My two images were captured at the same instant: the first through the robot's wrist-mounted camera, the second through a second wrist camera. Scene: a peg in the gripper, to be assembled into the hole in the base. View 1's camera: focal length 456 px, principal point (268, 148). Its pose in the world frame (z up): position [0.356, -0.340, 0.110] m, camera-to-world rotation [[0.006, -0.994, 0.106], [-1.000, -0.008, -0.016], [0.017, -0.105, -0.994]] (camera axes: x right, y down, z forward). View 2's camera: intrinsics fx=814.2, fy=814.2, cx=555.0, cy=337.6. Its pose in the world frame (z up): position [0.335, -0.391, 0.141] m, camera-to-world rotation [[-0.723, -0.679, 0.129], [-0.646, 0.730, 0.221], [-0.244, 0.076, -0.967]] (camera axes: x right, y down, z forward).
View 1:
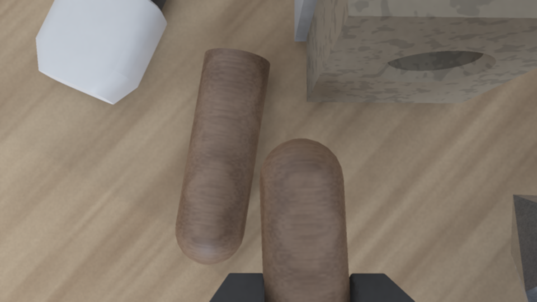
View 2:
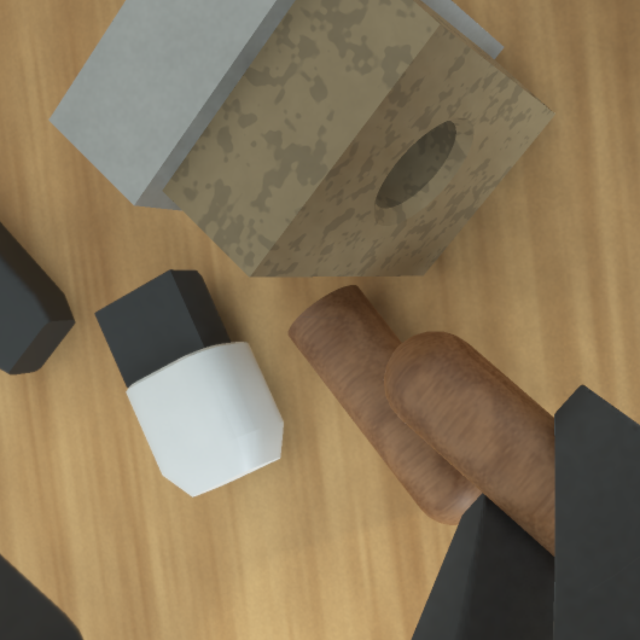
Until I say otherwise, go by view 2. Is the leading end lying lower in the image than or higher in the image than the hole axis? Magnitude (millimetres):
21.3 mm lower

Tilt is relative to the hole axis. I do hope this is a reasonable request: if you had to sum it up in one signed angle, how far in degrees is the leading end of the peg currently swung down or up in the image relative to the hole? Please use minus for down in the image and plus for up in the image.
-2.8°

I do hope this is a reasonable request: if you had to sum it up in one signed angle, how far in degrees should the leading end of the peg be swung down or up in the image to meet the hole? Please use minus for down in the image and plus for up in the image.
+2.8°

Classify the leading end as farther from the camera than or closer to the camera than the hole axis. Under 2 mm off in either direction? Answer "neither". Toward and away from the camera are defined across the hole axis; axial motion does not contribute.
farther

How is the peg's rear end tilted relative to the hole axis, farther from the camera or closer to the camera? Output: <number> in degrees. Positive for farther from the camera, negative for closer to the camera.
0.3
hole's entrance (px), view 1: (434, 68)
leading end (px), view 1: (299, 139)
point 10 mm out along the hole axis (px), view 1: (436, 124)
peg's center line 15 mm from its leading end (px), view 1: (303, 222)
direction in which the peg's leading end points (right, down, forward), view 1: [-0.04, -1.00, 0.09]
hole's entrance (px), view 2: (425, 173)
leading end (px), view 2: (398, 349)
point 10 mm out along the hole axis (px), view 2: (475, 220)
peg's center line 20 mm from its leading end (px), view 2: (497, 436)
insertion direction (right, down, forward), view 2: [-0.72, -0.68, 0.13]
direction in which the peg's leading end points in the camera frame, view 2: [-0.76, -0.64, 0.12]
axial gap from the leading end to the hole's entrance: 12.2 mm
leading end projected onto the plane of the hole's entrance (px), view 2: (343, 295)
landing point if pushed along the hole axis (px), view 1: (299, 73)

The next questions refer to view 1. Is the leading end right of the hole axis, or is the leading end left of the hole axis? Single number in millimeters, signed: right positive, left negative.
-23.9

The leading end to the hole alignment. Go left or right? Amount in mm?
23.9 mm right
